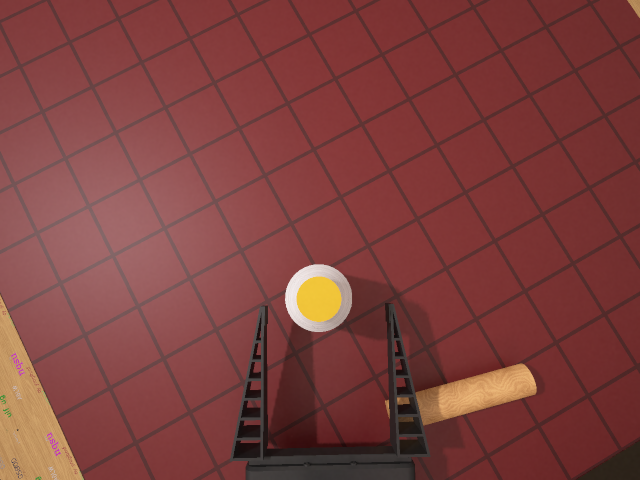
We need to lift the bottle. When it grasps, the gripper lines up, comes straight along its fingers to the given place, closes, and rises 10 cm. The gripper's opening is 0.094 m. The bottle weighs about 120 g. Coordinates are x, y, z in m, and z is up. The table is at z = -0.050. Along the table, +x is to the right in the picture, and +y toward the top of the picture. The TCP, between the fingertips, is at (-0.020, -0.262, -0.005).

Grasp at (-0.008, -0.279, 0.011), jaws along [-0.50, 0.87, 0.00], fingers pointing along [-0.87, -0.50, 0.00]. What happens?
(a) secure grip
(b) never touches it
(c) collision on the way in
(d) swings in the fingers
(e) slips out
c
